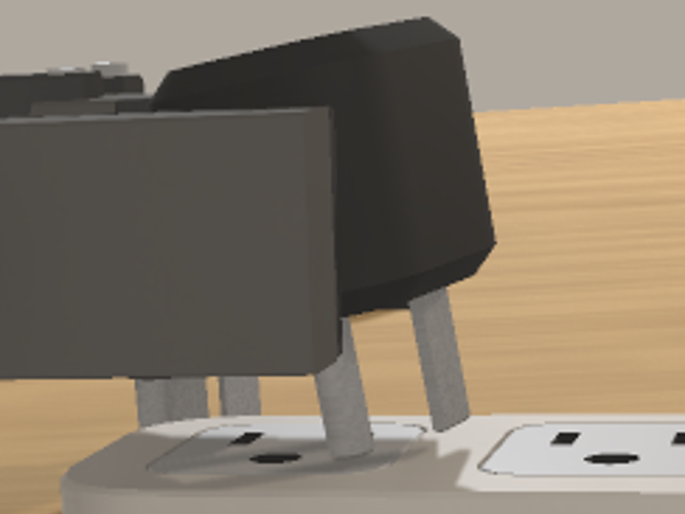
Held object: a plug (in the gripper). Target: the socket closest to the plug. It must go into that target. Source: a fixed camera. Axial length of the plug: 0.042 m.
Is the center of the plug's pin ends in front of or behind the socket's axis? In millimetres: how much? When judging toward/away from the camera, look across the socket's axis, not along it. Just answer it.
6 mm in front
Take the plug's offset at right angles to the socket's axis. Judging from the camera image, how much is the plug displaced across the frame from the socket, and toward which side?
10 mm toward the right
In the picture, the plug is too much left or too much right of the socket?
Too much right
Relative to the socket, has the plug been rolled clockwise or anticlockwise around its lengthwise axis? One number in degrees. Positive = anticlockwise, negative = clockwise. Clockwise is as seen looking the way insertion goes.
-15
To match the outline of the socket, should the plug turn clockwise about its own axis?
no
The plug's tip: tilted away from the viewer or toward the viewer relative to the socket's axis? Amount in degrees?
2° toward
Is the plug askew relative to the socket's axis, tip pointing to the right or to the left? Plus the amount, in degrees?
9° right
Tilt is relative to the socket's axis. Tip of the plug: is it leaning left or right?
Right.
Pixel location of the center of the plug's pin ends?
(378, 443)
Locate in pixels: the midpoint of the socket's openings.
(289, 447)
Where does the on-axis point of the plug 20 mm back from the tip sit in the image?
(341, 255)
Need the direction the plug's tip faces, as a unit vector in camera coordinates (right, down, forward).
[0.21, 0.95, 0.25]
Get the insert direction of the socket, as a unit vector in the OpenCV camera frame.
[0.05, 0.95, 0.29]
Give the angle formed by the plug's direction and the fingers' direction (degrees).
81
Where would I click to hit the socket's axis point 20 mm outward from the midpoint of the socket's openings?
(280, 261)
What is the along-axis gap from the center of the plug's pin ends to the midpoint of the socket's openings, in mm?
1
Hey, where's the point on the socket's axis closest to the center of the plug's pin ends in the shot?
(289, 437)
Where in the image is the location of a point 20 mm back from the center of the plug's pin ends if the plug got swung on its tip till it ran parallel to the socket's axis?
(371, 252)
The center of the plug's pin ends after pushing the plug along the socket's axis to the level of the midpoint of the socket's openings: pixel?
(379, 453)
